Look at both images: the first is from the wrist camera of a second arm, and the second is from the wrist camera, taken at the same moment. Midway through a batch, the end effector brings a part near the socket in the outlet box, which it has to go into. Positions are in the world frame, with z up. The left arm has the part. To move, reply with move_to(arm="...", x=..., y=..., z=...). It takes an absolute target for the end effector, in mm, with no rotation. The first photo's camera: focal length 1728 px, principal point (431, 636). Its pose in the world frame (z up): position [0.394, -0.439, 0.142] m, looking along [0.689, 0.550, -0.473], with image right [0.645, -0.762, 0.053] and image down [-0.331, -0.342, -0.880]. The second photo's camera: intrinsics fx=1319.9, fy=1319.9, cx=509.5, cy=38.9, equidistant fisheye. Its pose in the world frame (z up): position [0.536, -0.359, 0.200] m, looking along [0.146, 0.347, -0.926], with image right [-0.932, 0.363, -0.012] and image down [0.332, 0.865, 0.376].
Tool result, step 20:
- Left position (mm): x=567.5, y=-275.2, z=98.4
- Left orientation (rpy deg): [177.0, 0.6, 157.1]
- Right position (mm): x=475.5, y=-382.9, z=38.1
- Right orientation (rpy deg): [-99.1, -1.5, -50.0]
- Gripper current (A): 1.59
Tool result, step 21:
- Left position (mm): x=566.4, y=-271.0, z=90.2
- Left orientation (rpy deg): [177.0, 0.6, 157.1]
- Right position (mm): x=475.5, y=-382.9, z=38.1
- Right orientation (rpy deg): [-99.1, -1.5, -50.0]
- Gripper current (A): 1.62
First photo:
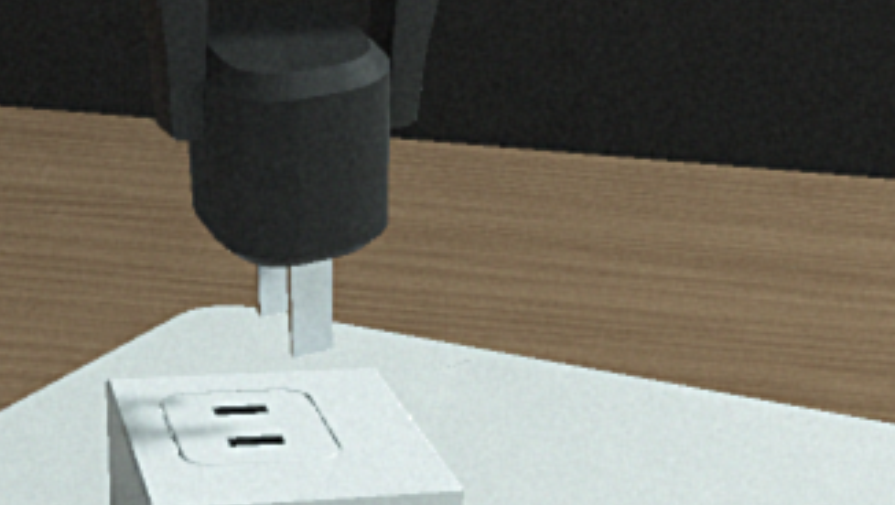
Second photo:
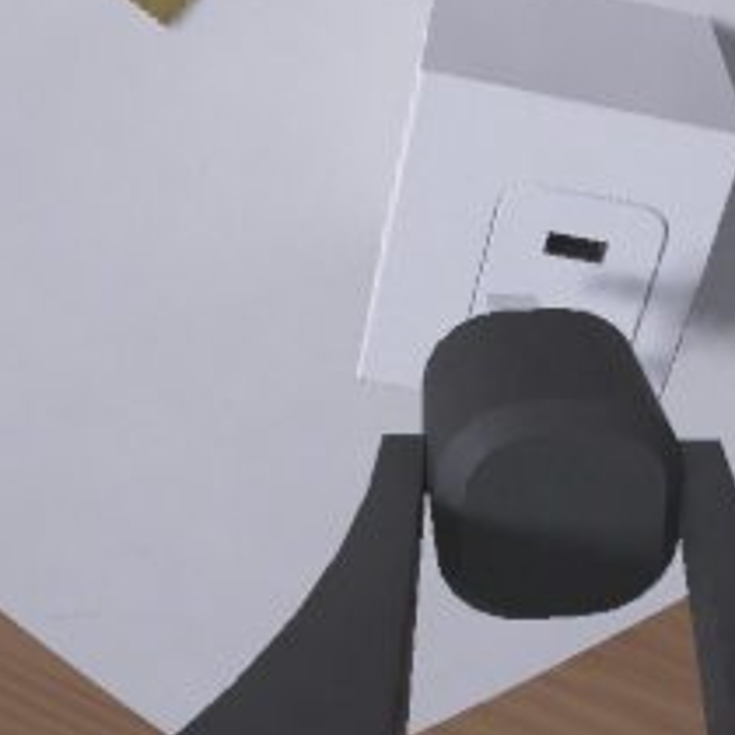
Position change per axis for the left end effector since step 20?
x=-1.1, y=4.2, z=-8.2

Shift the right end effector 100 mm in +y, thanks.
move_to(arm="right", x=475.5, y=-282.9, z=38.1)
